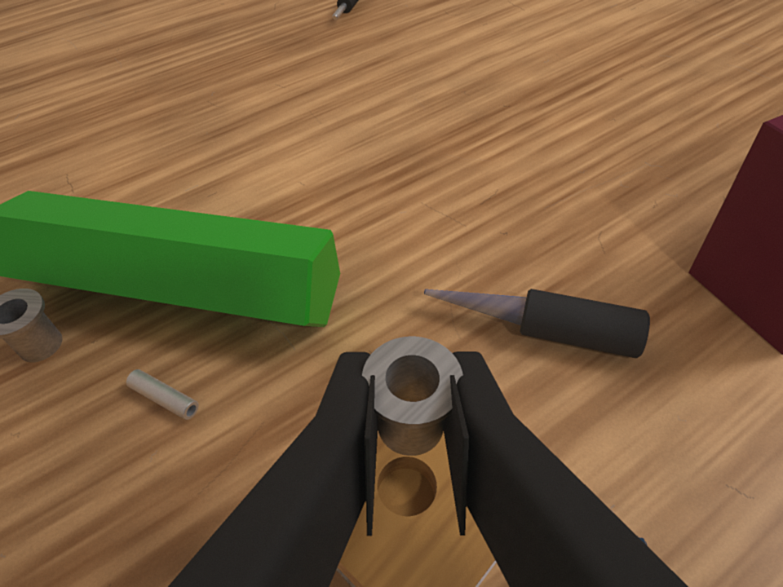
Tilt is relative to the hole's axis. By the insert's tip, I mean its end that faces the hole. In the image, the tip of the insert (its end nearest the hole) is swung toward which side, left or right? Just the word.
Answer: right
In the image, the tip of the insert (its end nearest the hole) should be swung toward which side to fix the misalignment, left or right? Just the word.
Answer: left
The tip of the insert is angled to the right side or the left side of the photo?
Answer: It is angled to the right side.
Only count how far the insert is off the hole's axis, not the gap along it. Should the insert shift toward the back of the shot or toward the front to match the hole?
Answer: Toward the front
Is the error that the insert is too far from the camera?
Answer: Yes
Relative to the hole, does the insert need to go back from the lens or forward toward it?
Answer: Forward toward the lens, 3 mm.
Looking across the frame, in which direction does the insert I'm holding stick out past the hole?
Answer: To the left.
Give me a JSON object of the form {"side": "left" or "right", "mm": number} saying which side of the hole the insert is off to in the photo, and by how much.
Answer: {"side": "left", "mm": 1}
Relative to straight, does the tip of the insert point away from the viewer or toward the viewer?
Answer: toward
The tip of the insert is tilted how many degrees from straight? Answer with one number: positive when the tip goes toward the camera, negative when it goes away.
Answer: +3°
